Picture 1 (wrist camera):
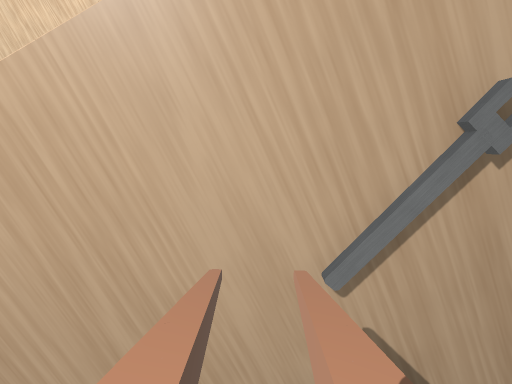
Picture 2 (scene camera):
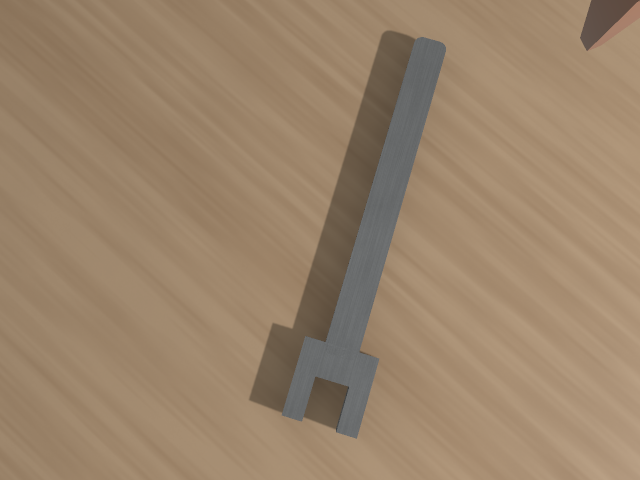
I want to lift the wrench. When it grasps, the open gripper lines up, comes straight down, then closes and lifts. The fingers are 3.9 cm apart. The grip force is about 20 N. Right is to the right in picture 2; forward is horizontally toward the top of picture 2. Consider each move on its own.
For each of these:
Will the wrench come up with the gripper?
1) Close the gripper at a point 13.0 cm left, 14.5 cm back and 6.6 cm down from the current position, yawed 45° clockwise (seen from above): No.
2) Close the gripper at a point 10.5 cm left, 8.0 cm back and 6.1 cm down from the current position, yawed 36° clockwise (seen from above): Yes.
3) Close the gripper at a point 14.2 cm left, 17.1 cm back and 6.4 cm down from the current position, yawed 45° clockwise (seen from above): No.
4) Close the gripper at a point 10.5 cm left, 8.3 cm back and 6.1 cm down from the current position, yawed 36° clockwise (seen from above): Yes.
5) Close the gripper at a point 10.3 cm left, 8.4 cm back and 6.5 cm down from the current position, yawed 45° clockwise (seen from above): Yes.
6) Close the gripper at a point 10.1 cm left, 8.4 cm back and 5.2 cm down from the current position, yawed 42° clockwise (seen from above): No.
